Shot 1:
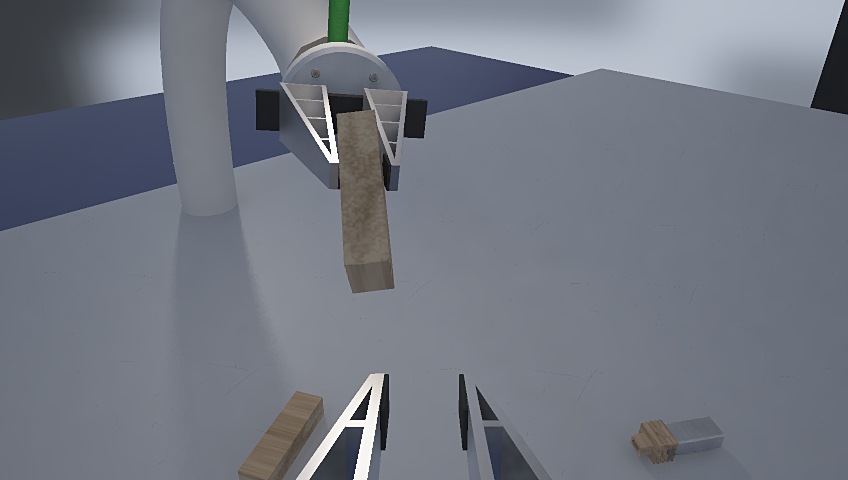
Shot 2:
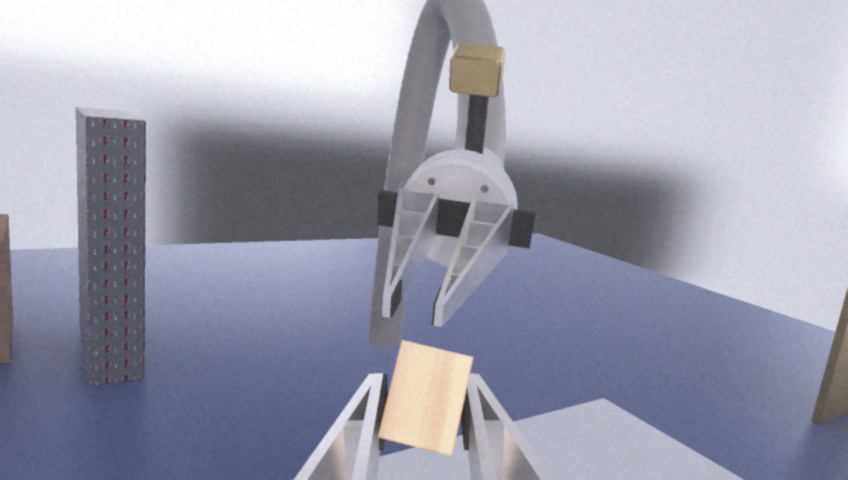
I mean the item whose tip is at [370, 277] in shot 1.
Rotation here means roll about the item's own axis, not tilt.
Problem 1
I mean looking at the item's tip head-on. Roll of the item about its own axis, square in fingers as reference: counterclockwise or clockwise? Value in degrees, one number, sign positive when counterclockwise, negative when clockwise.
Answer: 14
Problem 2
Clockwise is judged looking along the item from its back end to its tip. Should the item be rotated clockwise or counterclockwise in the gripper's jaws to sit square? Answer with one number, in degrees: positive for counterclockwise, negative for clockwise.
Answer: 14
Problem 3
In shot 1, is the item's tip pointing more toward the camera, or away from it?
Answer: Toward
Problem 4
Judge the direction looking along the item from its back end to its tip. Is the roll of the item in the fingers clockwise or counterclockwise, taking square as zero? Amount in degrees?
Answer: 14° clockwise
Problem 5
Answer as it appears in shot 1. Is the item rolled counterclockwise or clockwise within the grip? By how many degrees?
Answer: 14° counterclockwise
